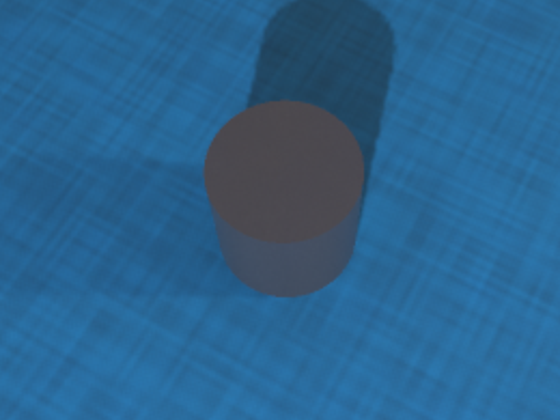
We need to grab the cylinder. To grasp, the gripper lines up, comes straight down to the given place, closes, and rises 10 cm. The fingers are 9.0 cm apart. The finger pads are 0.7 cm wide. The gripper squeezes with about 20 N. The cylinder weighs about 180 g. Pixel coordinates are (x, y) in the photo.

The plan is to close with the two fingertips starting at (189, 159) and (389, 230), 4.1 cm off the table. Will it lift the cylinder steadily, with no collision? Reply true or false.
true
